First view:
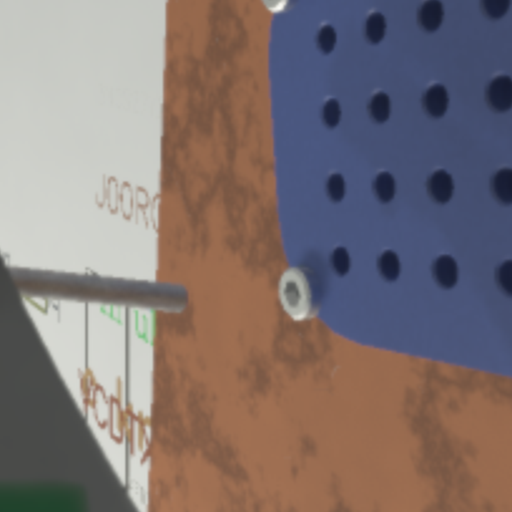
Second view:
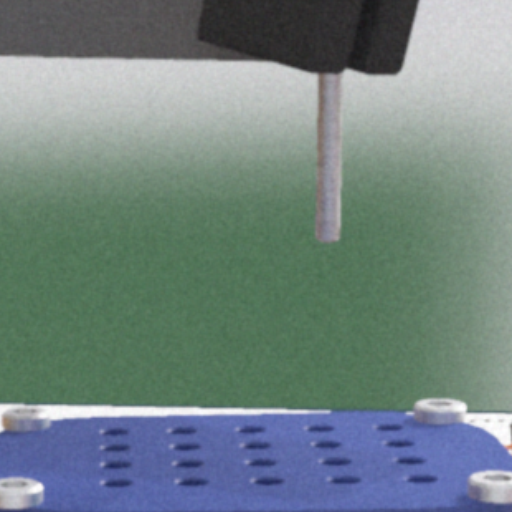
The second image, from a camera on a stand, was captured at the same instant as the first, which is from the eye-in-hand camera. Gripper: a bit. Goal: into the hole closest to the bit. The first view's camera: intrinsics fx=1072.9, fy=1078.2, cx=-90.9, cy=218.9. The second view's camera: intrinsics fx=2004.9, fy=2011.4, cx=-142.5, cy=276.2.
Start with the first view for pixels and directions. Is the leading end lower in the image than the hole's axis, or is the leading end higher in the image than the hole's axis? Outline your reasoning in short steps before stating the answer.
Leading end at (182, 298), hole at (388, 265)
Gap along the axis ≈ 25.8 mm
Pushed straight in, it lands at (380, 275)
Its miss has a component of 9.6 px toward the bottom of the picture
Scale that way ≈ 8.54 px/mm
Offset = 9.6 / 8.54 = 1.1 mm
So: lower
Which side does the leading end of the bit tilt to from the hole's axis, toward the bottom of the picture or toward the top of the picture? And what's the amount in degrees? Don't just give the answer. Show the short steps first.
Leading end at (182, 298)
10 mm back along its center line: (101, 290)
If it were straight, that would be at (100, 307)
The difference has a component of 17.8 px toward the top of the picture
At about 9.06 px/mm, that's 17.8 / 9.06 = 2.0 mm
Its tail end leans asin(2.0 / 10) = 12° that way, so its leading end points toward the bottom of the picture
So: 12 degrees down
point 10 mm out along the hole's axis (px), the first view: (312, 273)
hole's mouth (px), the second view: (319, 428)
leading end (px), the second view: (327, 239)
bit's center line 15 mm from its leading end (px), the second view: (329, 132)
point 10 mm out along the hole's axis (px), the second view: (318, 356)
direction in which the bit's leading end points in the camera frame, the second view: [0.06, 0.94, 0.34]
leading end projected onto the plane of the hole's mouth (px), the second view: (329, 426)
